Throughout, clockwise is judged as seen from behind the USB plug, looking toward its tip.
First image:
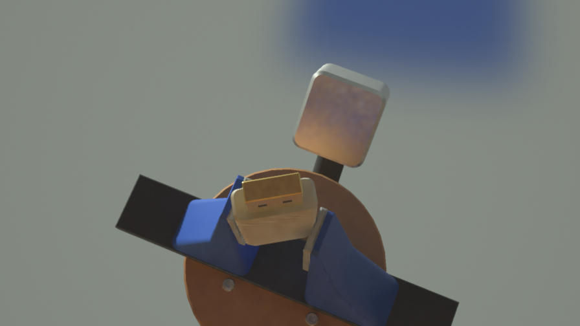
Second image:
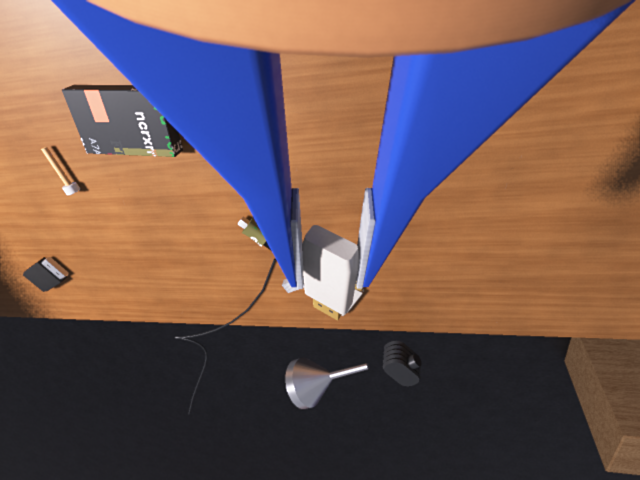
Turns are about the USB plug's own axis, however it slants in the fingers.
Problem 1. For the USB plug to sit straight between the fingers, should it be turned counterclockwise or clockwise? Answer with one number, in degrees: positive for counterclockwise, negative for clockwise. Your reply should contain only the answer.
32
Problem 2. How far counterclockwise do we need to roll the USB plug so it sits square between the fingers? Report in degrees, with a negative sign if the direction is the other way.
32
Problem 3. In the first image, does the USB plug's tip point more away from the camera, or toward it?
toward
